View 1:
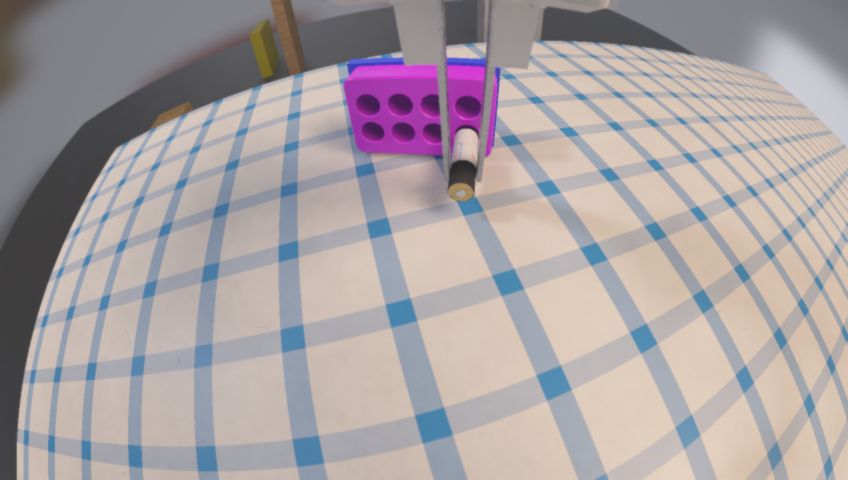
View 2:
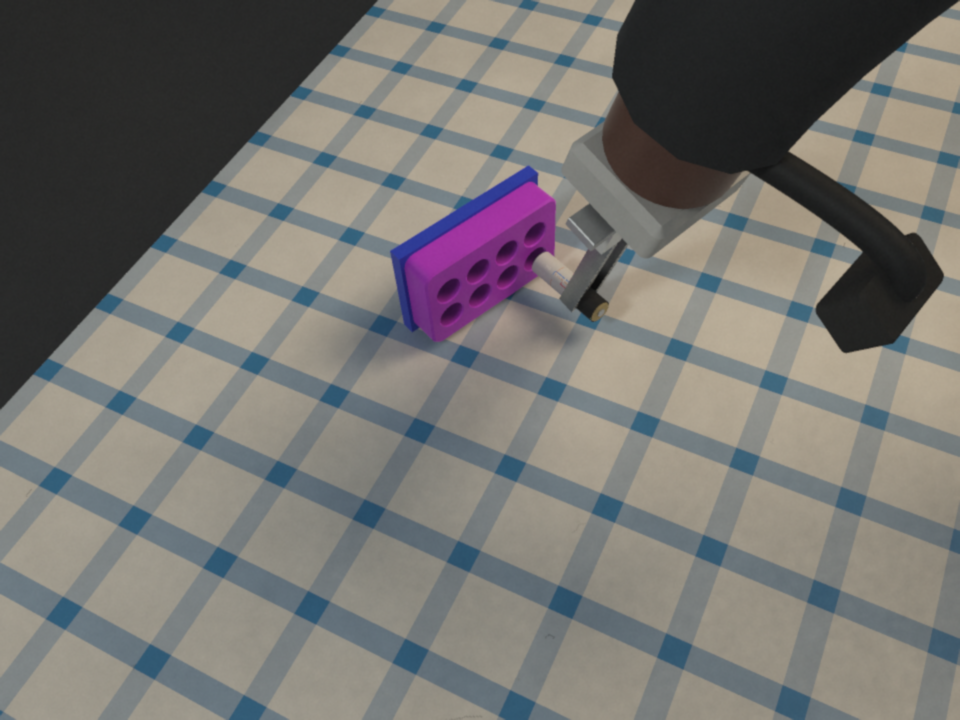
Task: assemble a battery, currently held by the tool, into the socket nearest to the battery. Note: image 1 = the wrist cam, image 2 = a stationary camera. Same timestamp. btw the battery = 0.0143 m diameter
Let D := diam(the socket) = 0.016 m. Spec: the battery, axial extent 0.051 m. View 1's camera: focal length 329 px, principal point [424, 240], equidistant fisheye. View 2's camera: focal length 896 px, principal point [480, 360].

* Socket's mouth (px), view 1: [466, 136]
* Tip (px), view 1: [466, 137]
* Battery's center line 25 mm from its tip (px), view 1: [464, 162]
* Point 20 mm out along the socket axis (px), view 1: [465, 154]
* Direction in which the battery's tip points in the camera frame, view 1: [0.15, -0.79, 0.60]
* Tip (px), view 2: [540, 261]
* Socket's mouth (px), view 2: [535, 259]
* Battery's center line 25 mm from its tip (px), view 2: [569, 286]
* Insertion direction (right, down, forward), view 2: [-0.63, -0.61, 0.47]
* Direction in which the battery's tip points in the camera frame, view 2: [-0.63, -0.61, 0.47]
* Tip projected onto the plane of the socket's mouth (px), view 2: [535, 257]
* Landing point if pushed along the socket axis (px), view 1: [466, 133]

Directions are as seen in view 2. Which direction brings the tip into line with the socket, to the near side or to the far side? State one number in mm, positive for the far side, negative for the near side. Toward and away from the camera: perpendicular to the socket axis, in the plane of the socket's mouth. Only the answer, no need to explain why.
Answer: 1.7

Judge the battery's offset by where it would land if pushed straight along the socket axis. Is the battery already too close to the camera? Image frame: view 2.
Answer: Yes

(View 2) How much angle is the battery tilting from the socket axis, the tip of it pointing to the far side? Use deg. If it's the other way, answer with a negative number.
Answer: -0.2
